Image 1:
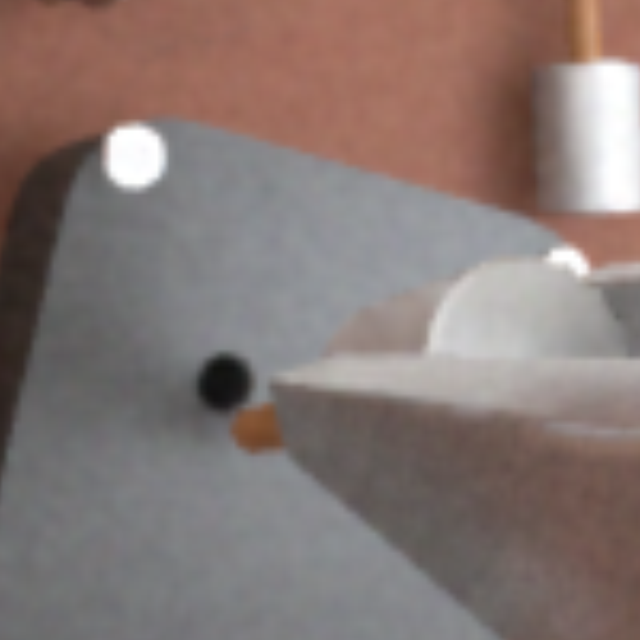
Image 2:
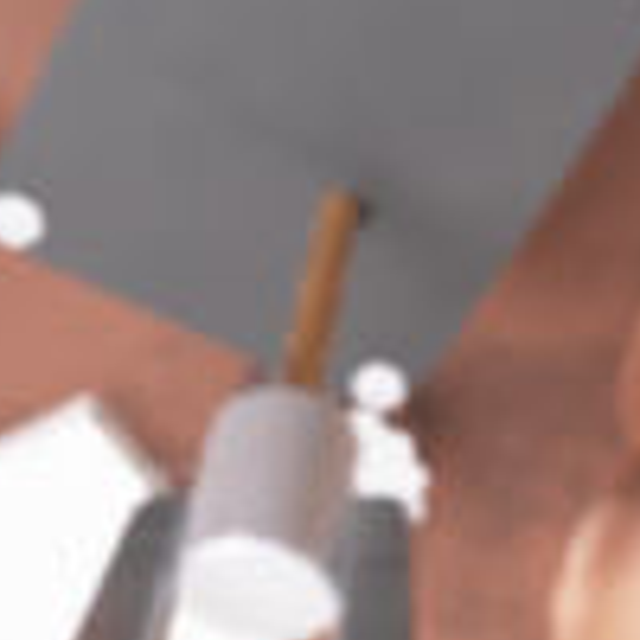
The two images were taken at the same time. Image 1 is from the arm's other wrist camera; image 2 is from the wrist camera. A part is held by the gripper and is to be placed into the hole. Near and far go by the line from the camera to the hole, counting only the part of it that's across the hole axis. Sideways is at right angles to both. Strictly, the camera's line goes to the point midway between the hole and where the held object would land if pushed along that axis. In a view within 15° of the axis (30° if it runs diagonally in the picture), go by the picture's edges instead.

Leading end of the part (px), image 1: (253, 430)
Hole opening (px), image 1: (225, 384)
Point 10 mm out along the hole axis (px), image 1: (254, 394)
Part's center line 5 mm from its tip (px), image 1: (269, 427)
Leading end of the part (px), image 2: (340, 207)
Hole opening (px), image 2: (347, 215)
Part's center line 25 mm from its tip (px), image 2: (308, 351)
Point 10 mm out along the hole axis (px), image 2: (340, 256)
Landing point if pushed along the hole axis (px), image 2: (344, 184)
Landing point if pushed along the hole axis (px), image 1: (236, 423)
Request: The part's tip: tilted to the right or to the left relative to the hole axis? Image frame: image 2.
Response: Right
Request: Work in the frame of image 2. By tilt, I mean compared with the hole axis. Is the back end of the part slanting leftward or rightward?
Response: It slants leftward.
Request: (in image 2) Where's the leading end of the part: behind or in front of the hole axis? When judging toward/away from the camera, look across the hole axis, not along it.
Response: In front
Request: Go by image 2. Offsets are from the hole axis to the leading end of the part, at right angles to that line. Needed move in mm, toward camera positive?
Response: -4 mm
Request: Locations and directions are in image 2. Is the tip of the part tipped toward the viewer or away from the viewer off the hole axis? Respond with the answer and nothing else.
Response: Toward
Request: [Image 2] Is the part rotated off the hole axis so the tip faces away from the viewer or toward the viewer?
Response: Toward
